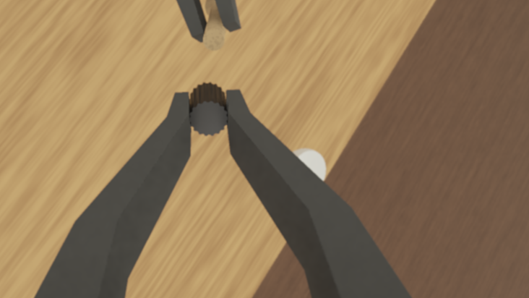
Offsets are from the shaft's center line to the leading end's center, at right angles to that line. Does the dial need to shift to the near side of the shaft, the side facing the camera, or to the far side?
near
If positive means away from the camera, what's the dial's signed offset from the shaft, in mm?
+24.2 mm
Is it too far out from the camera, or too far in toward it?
Too far out from the camera, 24.2 mm.
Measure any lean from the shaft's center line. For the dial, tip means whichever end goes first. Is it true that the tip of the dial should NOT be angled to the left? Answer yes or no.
yes
